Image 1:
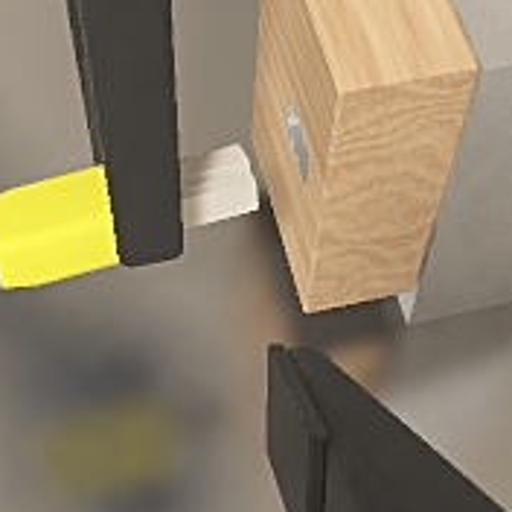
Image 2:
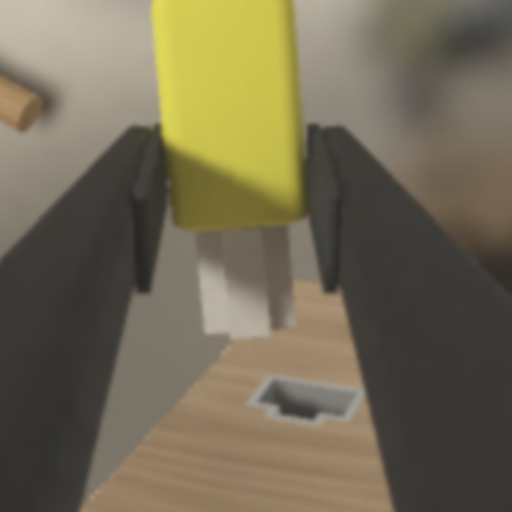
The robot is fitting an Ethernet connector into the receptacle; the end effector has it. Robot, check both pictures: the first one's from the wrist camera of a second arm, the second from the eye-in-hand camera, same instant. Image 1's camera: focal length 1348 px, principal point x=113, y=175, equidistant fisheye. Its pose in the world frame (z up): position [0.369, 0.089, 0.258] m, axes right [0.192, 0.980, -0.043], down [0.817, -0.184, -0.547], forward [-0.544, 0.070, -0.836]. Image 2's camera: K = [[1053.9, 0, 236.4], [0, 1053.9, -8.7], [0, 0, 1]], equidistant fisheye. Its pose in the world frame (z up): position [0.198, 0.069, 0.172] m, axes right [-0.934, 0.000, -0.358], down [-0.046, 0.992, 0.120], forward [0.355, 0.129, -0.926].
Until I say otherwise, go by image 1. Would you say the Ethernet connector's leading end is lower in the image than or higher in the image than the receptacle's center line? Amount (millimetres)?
lower, 4.6 mm

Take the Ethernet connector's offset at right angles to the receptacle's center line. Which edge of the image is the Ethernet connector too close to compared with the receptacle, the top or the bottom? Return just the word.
bottom

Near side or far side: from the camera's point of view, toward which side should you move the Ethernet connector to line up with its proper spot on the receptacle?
Far side

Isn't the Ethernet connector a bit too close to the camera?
Yes

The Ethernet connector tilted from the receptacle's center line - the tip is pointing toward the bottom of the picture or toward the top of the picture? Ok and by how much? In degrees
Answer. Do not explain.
up, 4°

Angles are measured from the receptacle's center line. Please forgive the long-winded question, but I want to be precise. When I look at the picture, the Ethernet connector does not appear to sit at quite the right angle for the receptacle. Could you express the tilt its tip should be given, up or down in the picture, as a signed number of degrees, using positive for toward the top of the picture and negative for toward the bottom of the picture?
-4°

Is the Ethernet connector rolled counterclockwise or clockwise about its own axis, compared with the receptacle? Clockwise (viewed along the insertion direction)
counterclockwise

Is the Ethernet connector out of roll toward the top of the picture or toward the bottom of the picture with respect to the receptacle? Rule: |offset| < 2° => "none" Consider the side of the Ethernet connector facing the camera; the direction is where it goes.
up

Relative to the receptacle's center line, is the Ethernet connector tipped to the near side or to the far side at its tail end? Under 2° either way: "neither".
near side

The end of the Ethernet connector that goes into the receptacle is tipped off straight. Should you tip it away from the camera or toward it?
toward

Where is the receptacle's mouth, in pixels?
x=297, y=141

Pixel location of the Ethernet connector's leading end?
x=247, y=176

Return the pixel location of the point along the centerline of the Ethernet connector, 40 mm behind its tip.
x=33, y=234

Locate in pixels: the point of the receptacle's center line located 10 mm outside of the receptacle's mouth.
x=245, y=150

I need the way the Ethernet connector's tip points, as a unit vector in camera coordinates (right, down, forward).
[0.96, -0.26, 0.12]

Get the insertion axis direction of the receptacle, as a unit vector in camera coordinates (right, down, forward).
[0.98, -0.18, 0.07]

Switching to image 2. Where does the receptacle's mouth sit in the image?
x=307, y=397

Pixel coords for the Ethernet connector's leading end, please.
x=250, y=322

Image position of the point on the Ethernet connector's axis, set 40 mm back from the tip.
x=224, y=19

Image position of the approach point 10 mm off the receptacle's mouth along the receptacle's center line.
x=309, y=332

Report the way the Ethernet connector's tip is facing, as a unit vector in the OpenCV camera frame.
[0.08, 0.99, 0.10]

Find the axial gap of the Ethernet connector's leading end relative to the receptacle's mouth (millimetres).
11.6 mm

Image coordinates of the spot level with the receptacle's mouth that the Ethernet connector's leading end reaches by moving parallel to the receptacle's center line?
x=249, y=398

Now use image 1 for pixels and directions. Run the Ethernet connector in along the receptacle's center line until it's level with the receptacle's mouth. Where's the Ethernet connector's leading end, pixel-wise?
x=308, y=164
